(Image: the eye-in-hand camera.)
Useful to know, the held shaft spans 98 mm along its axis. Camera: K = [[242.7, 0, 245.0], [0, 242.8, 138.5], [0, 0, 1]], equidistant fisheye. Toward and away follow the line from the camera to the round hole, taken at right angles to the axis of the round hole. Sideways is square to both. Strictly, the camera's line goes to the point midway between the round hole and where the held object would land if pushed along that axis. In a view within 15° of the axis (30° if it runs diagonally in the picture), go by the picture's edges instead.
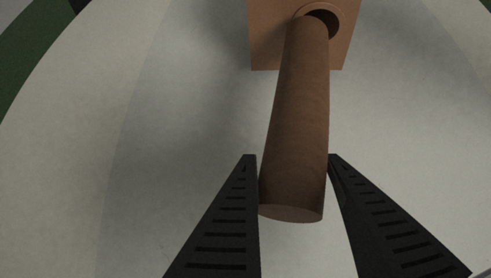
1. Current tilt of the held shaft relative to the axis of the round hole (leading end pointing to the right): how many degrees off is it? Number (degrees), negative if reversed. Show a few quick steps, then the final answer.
Leading end at (307, 33)
50 mm back along its center line: (302, 100)
If it were straight, that would be at (326, 104)
The difference has a component of 22.2 px to the left
At about 2.35 px/mm, that's 22.2 / 2.35 = 9.4 mm
Its back end leans asin(9.4 / 50) = 11° that way, so its leading end points to the right
Answer: 11
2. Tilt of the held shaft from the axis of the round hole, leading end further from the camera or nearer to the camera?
Further
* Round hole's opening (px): (318, 26)
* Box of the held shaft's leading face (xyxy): [286, 15, 328, 49]
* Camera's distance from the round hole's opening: 14.7 cm
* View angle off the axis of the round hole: 37°
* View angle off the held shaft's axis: 34°
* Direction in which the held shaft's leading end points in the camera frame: [0.21, -0.85, 0.48]
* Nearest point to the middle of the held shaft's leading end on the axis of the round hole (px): (321, 33)
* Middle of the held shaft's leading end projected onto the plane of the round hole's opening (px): (305, 26)
